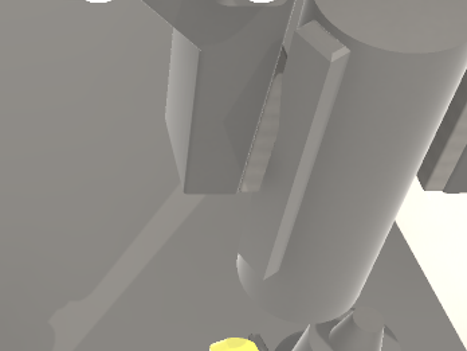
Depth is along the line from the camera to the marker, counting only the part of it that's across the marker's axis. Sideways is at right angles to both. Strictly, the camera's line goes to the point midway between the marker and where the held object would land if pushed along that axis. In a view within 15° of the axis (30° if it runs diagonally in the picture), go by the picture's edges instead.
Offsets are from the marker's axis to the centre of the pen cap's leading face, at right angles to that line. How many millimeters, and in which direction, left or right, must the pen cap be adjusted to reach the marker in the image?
10.8 mm, right
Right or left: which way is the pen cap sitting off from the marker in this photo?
left
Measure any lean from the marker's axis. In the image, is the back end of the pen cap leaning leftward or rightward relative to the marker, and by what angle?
Leftward, 2°
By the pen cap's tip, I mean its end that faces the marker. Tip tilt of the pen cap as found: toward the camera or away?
As found, the tip is tilted 10° away from the camera.
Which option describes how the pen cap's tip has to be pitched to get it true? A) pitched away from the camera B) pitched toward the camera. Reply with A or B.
B
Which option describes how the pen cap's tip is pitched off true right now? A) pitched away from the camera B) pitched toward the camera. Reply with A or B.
A
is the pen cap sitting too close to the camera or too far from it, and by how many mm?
too far from the camera, 0.9 mm
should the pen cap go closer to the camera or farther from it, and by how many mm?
closer to the camera, 0.9 mm
